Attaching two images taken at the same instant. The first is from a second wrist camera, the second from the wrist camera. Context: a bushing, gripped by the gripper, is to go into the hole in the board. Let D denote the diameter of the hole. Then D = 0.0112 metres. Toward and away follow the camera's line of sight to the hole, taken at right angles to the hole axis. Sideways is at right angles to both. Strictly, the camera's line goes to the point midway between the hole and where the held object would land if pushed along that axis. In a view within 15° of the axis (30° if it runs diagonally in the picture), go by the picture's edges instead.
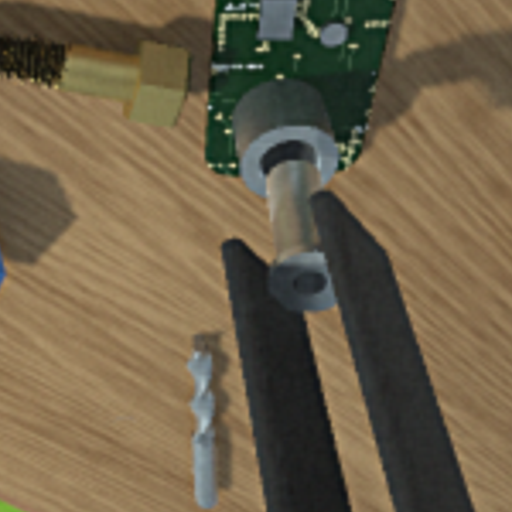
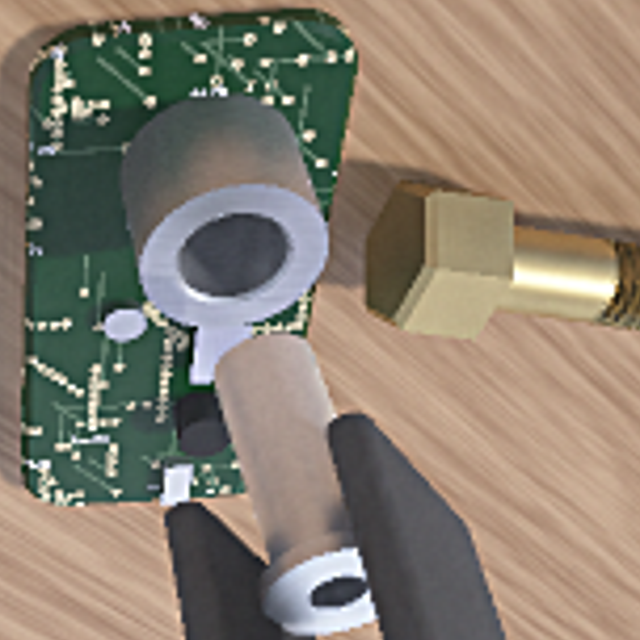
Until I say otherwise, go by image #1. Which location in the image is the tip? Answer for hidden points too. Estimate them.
(293, 182)
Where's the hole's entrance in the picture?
(289, 164)
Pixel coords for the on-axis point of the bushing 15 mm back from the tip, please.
(302, 233)
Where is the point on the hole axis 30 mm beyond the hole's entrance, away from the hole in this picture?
(315, 273)
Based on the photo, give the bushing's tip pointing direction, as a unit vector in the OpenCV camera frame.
[0.10, -0.65, 0.75]
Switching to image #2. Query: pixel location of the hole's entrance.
(233, 259)
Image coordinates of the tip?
(262, 367)
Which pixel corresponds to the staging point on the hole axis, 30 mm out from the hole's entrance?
(292, 472)
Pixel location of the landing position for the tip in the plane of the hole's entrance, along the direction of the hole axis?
(242, 294)
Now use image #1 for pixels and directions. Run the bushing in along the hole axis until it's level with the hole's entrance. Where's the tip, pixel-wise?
(284, 144)
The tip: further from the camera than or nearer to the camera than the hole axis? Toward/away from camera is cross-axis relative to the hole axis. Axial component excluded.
Nearer
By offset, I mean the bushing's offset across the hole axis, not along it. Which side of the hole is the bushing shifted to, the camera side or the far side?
The camera side, 5.1 mm.
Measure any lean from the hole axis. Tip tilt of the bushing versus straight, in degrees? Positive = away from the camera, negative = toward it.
+5°
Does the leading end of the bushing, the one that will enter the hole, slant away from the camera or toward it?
away
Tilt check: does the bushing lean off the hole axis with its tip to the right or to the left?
Right
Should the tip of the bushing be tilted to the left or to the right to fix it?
The tip should be tilted to the left.
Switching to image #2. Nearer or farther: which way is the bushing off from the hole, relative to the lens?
Farther
